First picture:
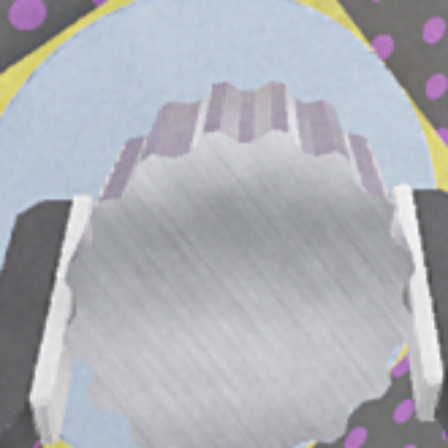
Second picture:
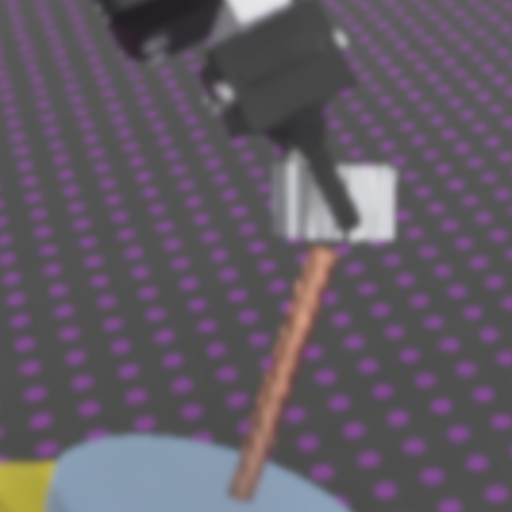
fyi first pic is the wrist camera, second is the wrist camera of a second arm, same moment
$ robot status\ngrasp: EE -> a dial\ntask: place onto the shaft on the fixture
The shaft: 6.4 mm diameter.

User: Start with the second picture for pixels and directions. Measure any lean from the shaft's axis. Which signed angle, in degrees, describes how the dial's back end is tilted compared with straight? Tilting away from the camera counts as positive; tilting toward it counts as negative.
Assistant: +6°

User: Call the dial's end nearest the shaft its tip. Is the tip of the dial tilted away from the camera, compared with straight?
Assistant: No

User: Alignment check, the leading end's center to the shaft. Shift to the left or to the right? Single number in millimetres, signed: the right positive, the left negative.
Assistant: -0.6

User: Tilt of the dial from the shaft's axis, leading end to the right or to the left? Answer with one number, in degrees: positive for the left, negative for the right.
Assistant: -18

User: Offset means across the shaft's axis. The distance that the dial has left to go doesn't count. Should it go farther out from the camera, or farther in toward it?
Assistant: Farther out from the camera, 3.4 mm.

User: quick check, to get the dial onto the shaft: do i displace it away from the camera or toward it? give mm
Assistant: away from the camera, 3.4 mm
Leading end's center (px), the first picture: (246, 222)
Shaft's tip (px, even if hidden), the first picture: (202, 221)
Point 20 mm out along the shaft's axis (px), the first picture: (228, 242)
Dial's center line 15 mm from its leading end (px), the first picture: (243, 301)
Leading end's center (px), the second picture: (333, 235)
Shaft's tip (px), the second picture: (325, 250)
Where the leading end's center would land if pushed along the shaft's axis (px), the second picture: (326, 253)
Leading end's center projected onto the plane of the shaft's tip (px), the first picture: (239, 218)
